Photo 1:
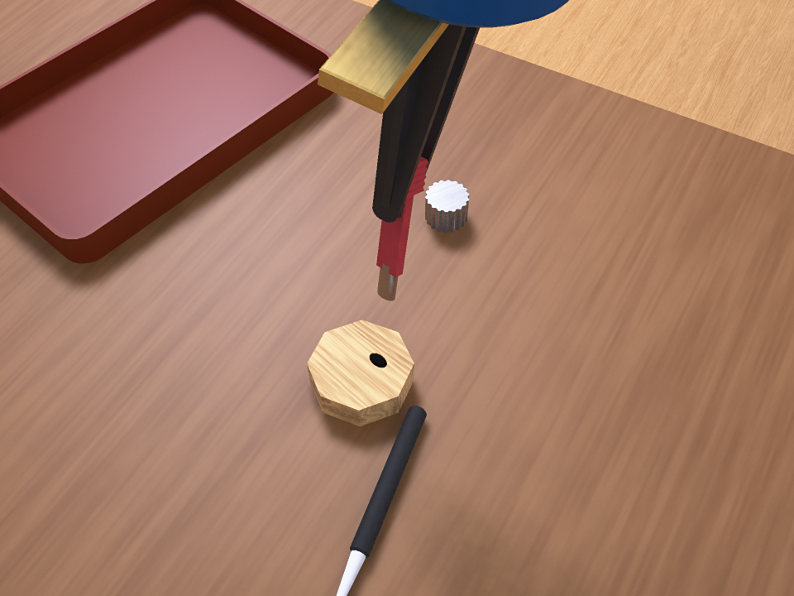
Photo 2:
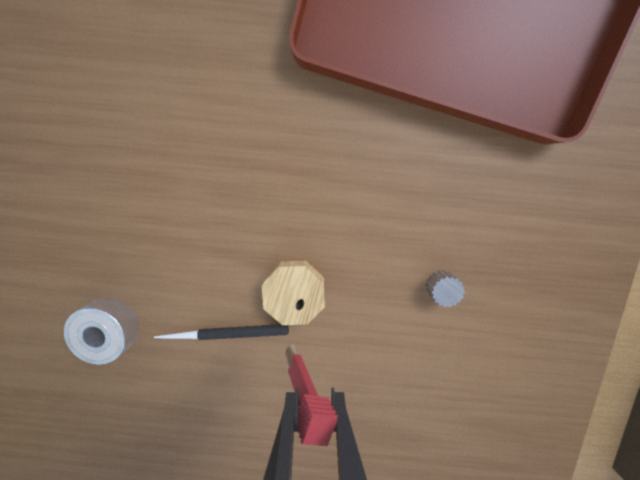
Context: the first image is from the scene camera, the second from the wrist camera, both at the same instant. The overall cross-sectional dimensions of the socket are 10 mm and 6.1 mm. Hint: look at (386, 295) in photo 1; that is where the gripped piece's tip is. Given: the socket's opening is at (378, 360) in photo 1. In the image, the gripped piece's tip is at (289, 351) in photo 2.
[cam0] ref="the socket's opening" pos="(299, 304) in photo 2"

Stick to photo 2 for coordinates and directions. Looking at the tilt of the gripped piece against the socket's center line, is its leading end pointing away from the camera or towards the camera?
Away

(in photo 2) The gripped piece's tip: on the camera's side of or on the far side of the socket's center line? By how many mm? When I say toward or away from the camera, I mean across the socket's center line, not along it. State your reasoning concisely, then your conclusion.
Photo 2: leading end at (289, 351), socket at (299, 304)
Photo 1: leading end at (386, 295), socket at (378, 360)
Let g be the gap along the axis, d the offset away from photo 2's camera, and s the offset to the right in photo 2
s ≈ -0.5 mm
In photo 2 it looks 27.5 mm out along the axis: 0.4 g + 0.92 d = 27.5
In photo 1 it looks 26.5 mm out along the axis: 0.55 g - 0.53 d + 0.65 s = 26.5
Solving: g = 54.7 mm, d = 6.1 mm
=> Far side, 6.1 mm

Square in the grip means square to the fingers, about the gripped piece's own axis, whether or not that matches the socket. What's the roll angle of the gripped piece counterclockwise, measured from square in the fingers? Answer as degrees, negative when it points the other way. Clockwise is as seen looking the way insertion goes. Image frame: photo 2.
-19

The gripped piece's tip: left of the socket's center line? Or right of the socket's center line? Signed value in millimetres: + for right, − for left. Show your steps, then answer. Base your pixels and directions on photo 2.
Leading end at (289, 351), socket at (299, 304)
Gap along the axis ≈ 55.0 mm
Pushed straight in, it lands at (297, 312)
Its miss has a component of 0.6 px left
Scale that way ≈ 1.34 px/mm
Offset = 0.6 / 1.34 = 0.4 mm
=> -0.4

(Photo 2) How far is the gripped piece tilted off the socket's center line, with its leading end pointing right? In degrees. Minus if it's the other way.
-17

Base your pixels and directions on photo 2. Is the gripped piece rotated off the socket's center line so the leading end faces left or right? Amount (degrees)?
Left, 17 deg

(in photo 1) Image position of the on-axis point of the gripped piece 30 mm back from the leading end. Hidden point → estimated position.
(394, 234)

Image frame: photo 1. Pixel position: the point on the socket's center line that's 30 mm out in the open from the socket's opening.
(376, 322)

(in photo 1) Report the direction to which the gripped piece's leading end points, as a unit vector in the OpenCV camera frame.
[-0.11, 0.79, 0.60]

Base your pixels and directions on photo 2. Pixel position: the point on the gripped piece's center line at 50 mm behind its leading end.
(311, 408)

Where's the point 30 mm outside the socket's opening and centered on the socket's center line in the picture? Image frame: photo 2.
(296, 322)

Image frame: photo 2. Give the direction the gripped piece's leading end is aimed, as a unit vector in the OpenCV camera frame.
[-0.26, -0.20, 0.94]

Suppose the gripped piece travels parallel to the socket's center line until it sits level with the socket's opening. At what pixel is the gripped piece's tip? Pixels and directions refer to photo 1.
(387, 367)

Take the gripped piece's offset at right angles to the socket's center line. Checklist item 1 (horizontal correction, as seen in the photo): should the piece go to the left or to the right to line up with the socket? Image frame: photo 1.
Left
